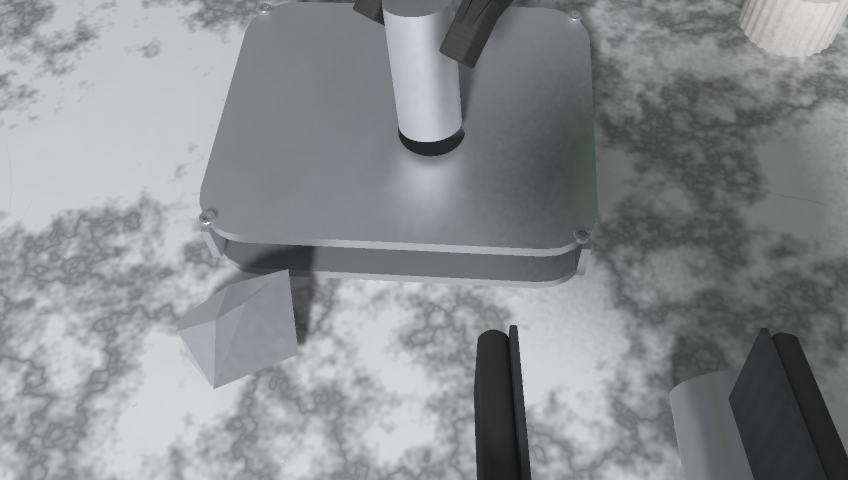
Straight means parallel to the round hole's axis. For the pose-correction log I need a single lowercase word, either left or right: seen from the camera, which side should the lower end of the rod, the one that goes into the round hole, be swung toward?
left
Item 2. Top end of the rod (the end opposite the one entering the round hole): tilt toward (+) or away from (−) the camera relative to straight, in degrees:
-14°
